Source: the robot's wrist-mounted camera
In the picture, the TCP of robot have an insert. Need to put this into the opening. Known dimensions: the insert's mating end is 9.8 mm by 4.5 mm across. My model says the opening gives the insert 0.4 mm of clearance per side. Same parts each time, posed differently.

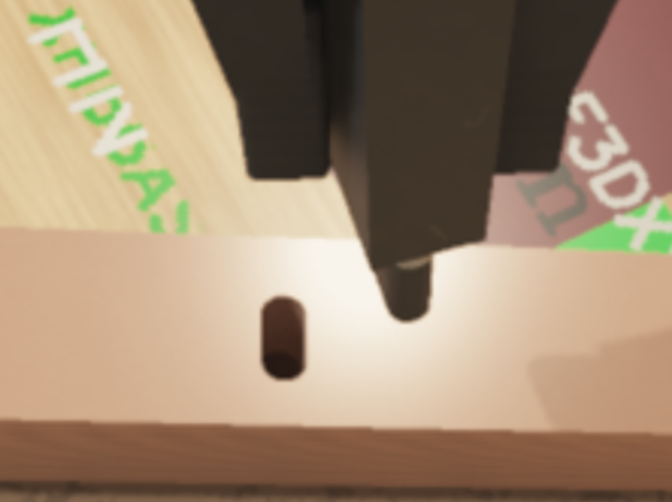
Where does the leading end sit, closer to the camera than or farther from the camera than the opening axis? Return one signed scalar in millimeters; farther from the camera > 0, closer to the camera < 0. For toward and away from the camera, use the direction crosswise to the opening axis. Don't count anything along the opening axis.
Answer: -2.5
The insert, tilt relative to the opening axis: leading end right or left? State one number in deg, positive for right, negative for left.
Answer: 8
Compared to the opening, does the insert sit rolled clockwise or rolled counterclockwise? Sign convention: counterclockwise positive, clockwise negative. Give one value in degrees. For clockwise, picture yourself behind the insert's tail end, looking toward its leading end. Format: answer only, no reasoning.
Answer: 15
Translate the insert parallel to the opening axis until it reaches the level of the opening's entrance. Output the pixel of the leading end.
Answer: (375, 375)

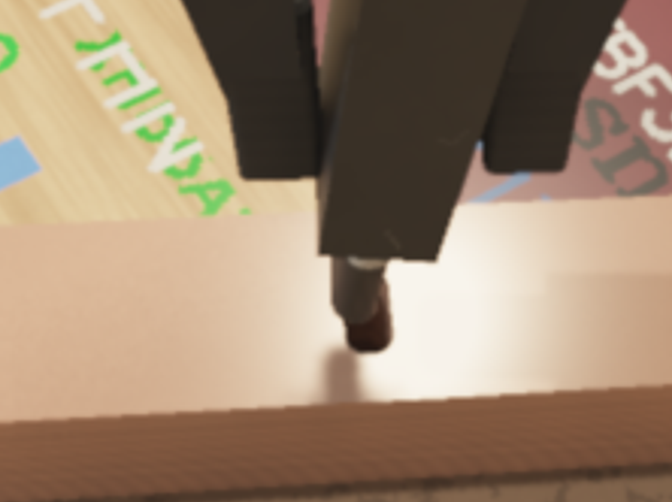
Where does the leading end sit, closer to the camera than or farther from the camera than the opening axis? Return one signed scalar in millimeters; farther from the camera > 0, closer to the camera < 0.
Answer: -2.7
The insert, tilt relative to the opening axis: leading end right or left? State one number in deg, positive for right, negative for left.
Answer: -6
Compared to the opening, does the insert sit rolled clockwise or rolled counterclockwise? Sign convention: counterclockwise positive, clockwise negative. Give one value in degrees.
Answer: -3
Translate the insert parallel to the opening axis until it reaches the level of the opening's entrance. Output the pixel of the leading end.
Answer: (350, 332)

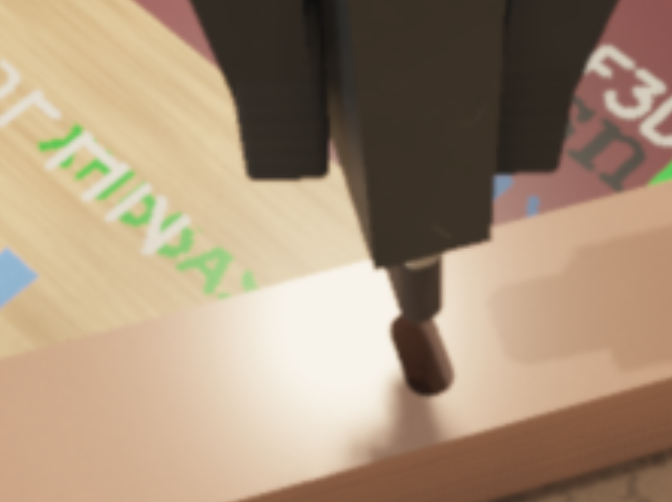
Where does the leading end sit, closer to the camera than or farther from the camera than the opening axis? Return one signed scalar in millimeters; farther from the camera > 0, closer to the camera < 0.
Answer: 0.7
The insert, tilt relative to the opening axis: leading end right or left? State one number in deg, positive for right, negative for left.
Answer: 3
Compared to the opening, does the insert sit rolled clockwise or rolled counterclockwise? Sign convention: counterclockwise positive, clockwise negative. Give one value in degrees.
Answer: -2
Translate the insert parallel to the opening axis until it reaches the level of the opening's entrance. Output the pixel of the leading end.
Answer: (410, 346)

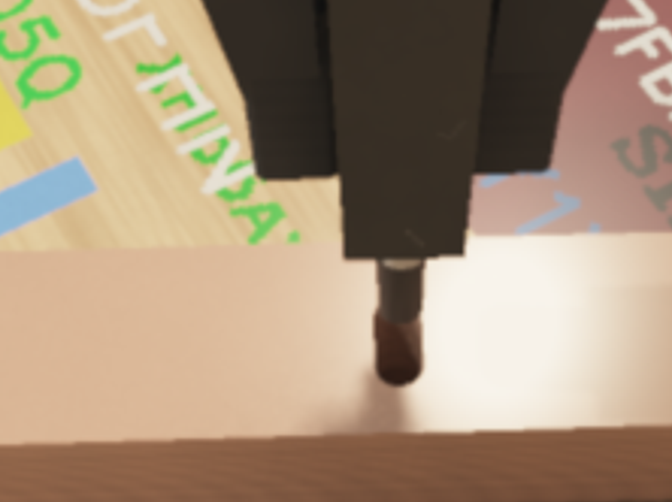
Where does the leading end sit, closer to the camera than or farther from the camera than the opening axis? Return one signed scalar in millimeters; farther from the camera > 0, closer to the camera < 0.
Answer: 0.0
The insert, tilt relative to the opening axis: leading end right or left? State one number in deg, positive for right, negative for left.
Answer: 0
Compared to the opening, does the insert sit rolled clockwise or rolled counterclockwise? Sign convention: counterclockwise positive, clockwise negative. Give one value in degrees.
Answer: 0
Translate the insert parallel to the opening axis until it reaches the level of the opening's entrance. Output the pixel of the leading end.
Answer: (398, 341)

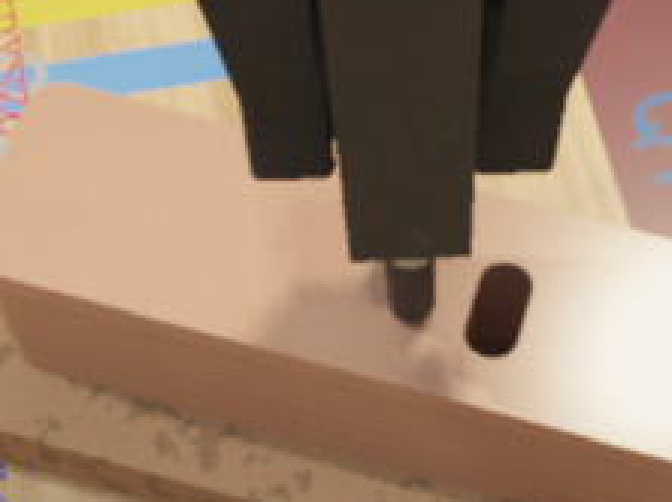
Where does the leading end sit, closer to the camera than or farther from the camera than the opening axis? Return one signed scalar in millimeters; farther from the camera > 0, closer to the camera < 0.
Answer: 1.6
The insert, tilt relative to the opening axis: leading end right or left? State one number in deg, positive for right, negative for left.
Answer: 4
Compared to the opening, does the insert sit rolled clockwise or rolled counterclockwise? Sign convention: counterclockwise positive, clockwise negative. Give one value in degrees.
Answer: 18
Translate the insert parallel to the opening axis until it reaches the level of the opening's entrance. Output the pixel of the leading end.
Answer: (410, 282)

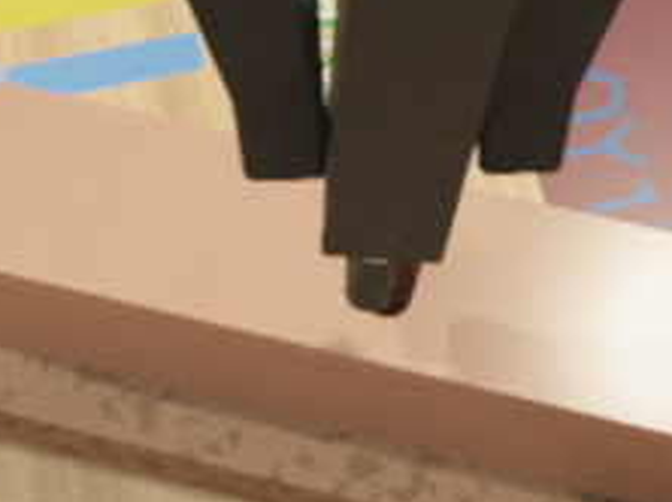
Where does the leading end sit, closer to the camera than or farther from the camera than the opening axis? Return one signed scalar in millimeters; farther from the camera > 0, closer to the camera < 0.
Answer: -6.1
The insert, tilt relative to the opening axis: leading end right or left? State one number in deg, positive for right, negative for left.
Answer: -7
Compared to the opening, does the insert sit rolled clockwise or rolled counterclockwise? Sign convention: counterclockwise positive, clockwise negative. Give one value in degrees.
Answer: 14
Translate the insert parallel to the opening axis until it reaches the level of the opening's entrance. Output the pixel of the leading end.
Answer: (370, 325)

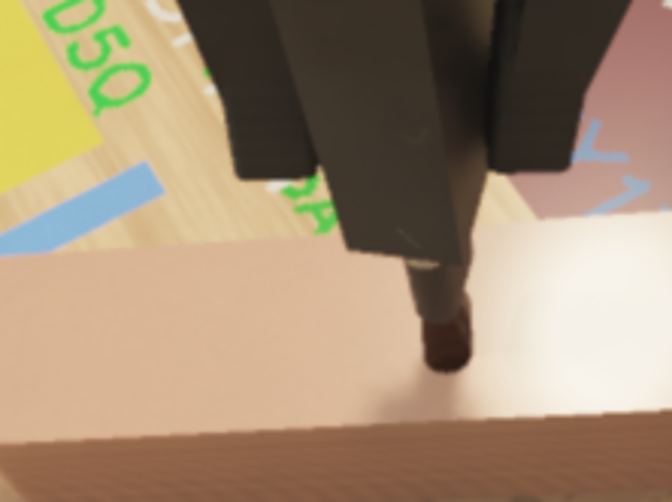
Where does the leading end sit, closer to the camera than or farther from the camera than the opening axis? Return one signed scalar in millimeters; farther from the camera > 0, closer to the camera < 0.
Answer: -0.3
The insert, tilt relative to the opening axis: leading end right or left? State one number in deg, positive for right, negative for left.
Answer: 3
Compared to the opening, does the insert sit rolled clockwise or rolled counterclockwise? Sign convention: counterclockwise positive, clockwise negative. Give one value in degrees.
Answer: -15
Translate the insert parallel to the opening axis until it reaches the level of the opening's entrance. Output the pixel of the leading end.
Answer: (449, 331)

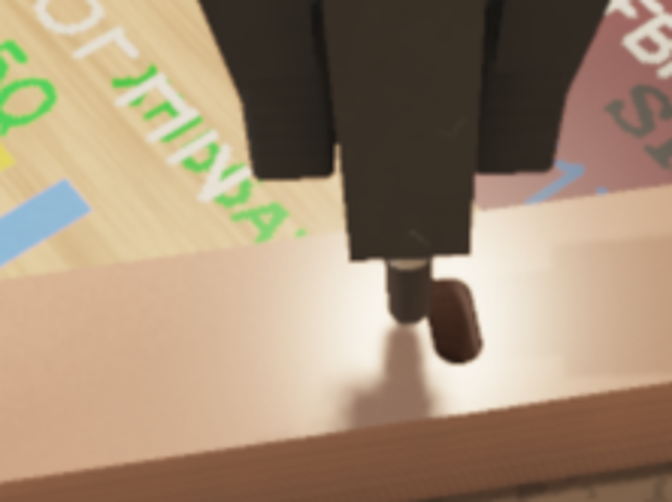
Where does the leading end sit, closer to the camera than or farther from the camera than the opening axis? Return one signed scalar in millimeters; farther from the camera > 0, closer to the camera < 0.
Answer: -0.6
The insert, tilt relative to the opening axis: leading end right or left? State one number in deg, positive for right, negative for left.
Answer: 2
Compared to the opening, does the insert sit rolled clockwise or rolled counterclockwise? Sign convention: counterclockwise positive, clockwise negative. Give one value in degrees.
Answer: -7
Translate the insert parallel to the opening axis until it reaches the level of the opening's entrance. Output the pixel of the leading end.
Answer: (407, 323)
